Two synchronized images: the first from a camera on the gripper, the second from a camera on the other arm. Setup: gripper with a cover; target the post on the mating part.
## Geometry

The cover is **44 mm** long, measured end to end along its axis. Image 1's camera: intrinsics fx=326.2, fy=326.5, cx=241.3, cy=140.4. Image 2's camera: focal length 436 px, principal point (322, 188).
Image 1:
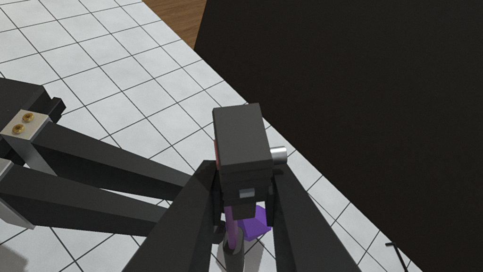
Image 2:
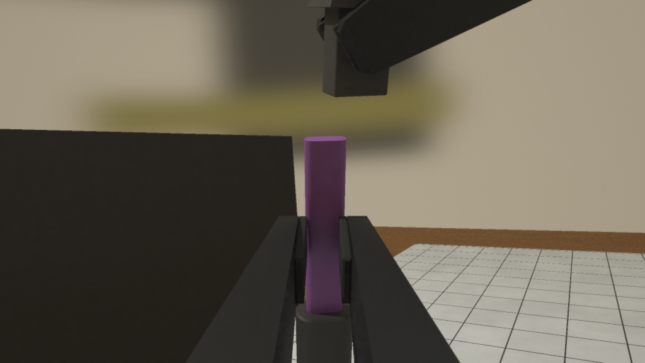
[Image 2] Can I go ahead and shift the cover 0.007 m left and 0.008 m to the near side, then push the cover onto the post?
No. Turn the cover 17 degrees clockwise, as seen from its tail end. Then make that move, and push it straight on.

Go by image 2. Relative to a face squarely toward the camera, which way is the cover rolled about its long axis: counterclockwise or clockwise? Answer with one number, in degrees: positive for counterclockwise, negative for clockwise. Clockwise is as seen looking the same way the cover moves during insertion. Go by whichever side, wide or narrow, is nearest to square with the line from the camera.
27

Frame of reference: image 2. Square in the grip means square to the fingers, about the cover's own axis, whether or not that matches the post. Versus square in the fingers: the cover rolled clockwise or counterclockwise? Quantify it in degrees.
10 degrees counterclockwise
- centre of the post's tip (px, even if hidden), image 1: (229, 193)
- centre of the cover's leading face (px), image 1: (241, 201)
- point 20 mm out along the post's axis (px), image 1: (227, 167)
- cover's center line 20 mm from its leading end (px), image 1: (241, 175)
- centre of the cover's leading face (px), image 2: (354, 93)
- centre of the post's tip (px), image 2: (325, 138)
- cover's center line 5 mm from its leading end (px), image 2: (355, 74)
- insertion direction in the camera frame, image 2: [0.00, 0.92, 0.39]
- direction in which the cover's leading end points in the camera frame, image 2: [-0.03, 0.93, 0.37]
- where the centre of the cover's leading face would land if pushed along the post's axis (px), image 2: (353, 131)
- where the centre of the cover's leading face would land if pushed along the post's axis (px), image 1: (241, 212)
